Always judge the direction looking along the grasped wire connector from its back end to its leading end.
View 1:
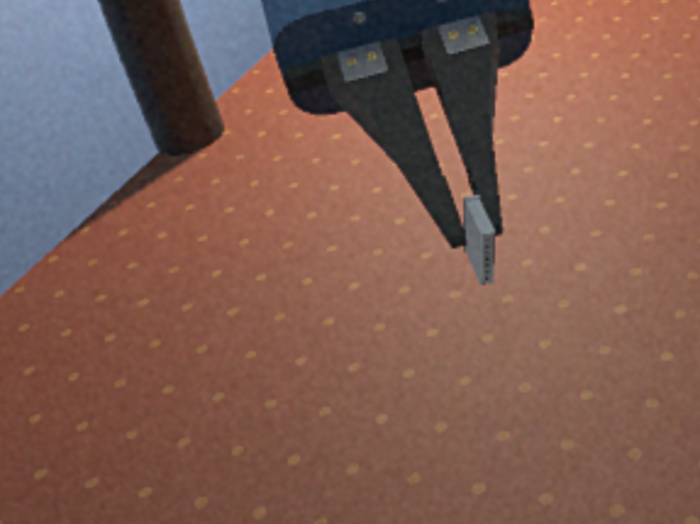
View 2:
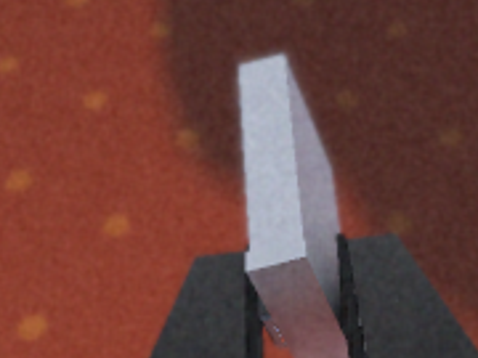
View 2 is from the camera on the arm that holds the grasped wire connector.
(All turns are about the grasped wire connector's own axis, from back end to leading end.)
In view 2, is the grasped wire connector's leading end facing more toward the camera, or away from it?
away
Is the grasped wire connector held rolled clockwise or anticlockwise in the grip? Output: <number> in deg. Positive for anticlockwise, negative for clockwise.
12
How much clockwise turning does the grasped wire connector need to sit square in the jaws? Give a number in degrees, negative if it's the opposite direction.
12
